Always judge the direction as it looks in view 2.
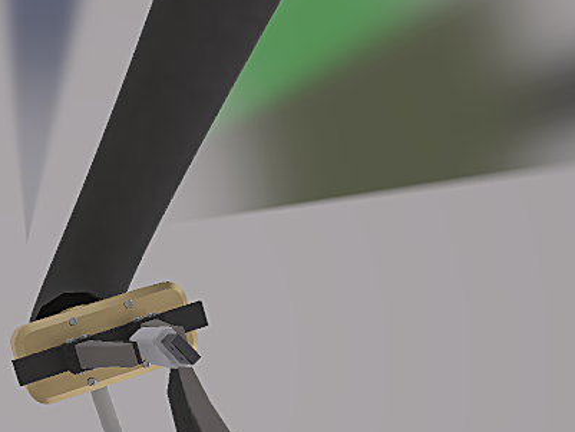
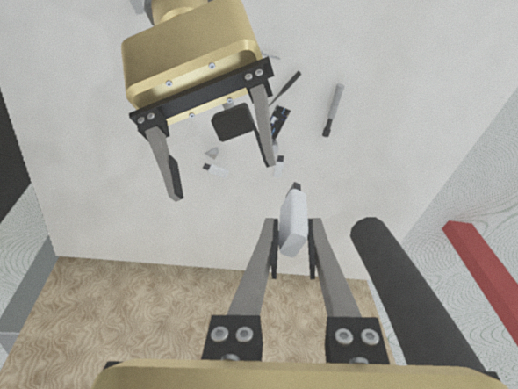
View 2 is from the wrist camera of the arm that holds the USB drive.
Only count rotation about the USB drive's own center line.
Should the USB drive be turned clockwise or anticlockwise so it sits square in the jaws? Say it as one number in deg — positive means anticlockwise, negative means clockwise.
27
